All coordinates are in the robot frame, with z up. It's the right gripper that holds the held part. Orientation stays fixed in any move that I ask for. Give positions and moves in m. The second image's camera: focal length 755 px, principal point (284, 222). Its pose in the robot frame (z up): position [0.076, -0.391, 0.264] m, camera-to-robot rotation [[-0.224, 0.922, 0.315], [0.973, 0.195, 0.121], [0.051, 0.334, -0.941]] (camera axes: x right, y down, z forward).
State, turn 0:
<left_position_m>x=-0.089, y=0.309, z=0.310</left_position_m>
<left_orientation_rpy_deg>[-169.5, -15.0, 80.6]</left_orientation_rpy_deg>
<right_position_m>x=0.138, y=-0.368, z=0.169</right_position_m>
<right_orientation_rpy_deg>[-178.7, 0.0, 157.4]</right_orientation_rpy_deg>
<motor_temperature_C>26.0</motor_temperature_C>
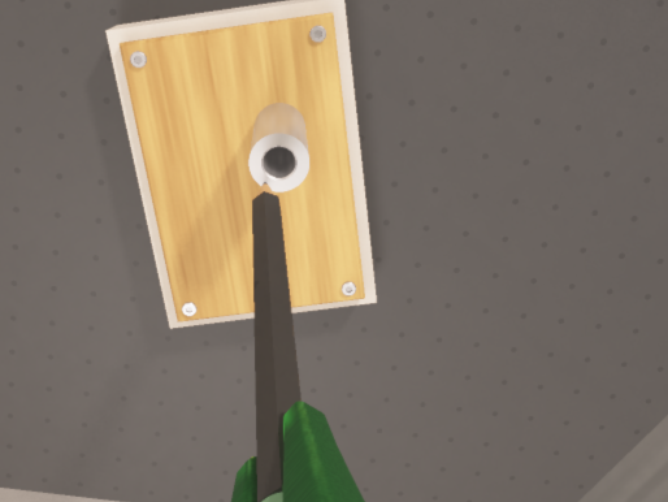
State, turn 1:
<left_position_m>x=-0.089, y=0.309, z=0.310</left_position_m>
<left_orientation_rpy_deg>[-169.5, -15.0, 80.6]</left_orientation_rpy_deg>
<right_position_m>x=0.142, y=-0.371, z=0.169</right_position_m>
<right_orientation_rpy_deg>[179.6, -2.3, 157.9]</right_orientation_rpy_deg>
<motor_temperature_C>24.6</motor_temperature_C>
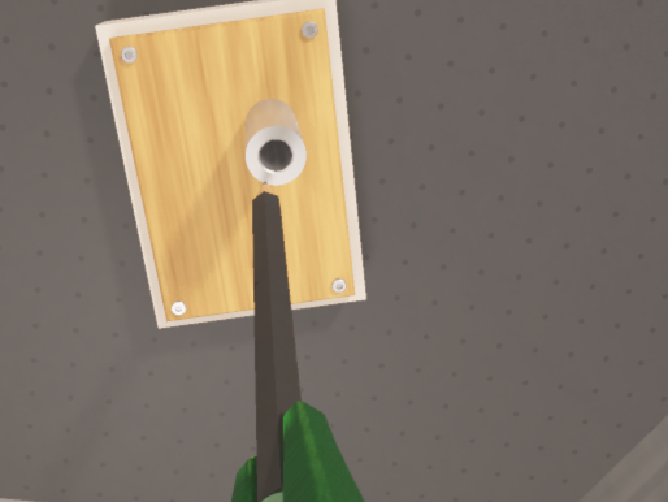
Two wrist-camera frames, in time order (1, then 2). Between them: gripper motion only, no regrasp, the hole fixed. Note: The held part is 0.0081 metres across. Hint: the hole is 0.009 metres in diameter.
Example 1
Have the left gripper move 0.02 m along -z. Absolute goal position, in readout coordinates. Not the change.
x=-0.089, y=0.309, z=0.290
